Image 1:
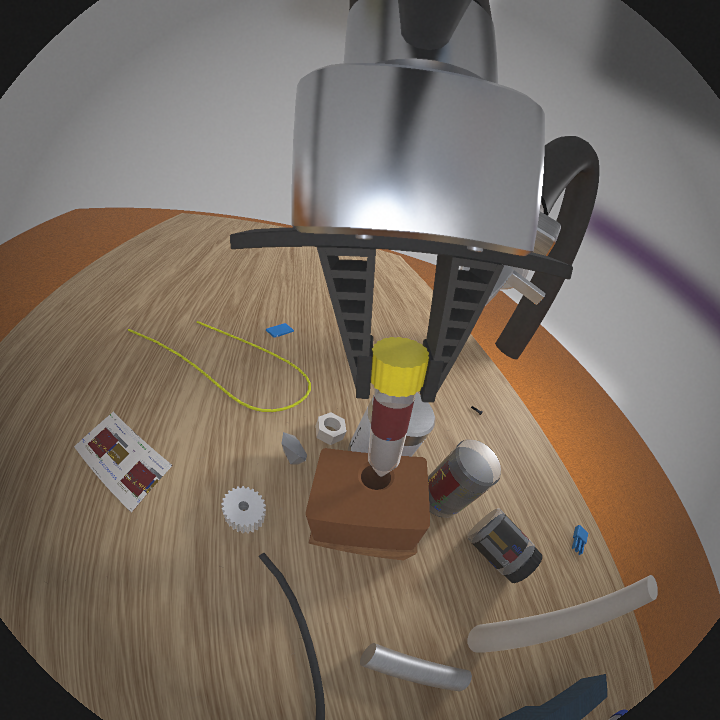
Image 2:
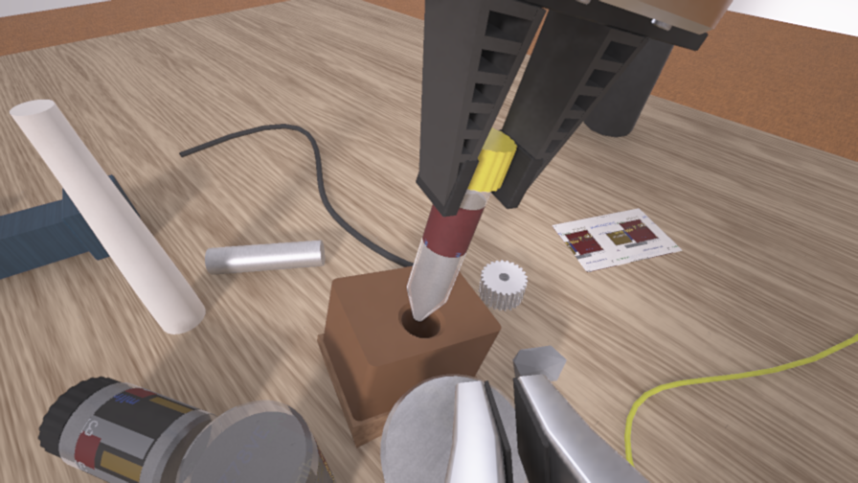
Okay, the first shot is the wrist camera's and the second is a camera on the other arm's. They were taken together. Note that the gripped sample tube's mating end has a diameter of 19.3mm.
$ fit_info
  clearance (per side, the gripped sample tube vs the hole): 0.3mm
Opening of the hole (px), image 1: (376, 475)
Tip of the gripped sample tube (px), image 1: (381, 473)
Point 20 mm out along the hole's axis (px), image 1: (379, 458)
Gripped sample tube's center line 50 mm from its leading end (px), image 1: (390, 421)
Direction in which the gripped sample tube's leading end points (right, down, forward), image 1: [-0.04, 0.83, 0.56]
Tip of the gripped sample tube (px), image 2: (418, 316)
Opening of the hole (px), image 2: (422, 319)
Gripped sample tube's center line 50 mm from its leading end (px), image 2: (448, 234)
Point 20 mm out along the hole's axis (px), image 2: (432, 290)
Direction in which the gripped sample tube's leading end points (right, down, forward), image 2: [-0.26, 0.77, 0.59]
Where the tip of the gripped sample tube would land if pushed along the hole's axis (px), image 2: (417, 320)
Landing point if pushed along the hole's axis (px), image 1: (380, 475)

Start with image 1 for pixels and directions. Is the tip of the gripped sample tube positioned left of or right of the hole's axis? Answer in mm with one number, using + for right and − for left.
2.9

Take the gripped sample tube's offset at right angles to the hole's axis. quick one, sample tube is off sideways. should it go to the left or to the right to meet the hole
to the left

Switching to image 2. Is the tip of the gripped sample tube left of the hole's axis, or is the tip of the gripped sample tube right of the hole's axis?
Left

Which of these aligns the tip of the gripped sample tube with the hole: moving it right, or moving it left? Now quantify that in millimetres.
Right, 2.1 mm
